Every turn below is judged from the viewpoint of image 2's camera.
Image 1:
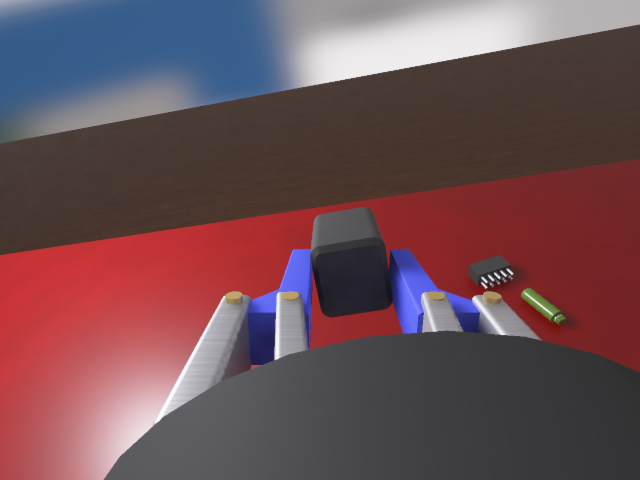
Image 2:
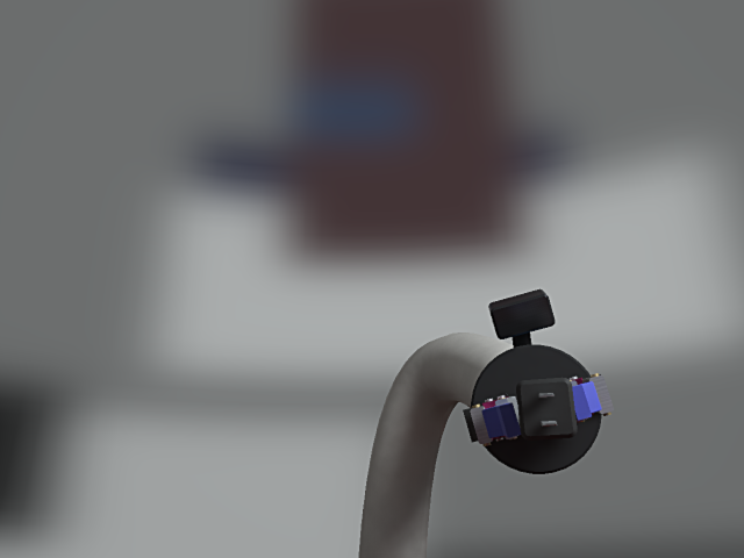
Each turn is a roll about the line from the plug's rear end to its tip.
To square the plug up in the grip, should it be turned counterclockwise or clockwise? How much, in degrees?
10° counterclockwise
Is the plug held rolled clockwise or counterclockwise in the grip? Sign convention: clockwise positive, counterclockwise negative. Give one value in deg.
10
